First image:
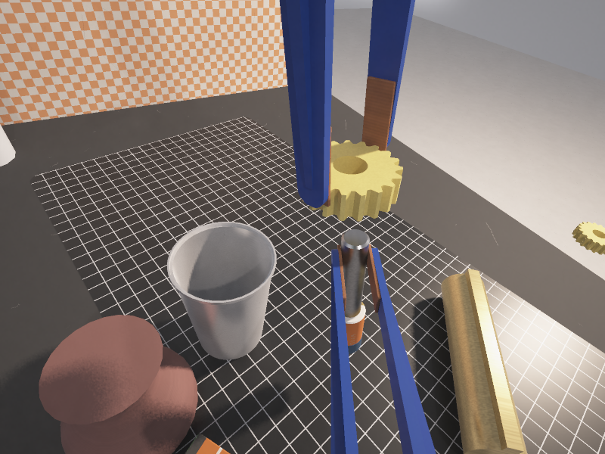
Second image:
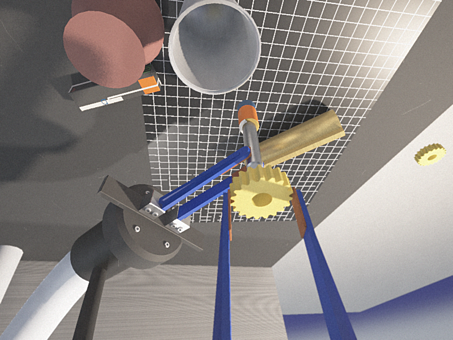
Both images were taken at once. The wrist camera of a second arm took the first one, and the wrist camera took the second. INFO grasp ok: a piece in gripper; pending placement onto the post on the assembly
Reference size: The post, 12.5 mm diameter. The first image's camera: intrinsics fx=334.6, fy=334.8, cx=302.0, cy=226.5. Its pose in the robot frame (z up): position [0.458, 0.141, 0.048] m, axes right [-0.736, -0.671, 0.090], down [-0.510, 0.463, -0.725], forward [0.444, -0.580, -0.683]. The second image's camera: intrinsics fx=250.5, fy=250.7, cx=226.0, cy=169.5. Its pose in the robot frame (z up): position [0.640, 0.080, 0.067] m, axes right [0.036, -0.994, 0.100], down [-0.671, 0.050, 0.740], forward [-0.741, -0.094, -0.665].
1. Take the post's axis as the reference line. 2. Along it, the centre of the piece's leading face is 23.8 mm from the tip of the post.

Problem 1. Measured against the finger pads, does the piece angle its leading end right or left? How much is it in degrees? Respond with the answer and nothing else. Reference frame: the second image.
Left, 3 deg
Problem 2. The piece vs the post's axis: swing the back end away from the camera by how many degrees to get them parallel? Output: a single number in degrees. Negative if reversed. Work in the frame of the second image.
-1
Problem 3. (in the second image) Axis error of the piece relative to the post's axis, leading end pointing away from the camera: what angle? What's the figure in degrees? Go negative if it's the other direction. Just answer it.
-1
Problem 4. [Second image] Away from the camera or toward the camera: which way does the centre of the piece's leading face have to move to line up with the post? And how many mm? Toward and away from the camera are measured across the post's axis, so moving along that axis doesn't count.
Away, 5.4 mm
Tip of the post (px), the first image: (355, 237)
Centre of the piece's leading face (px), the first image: (347, 189)
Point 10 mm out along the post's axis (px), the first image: (357, 220)
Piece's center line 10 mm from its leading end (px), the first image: (349, 168)
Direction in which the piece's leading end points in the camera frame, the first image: [0.00, 0.75, 0.67]
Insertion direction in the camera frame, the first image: [0.05, 0.73, 0.69]
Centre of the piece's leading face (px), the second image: (258, 186)
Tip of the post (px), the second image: (255, 168)
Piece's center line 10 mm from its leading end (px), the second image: (261, 198)
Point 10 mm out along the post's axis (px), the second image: (256, 178)
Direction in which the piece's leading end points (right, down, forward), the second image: [-0.06, -0.68, 0.73]
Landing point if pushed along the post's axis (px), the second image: (255, 162)
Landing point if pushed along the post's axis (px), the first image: (345, 232)
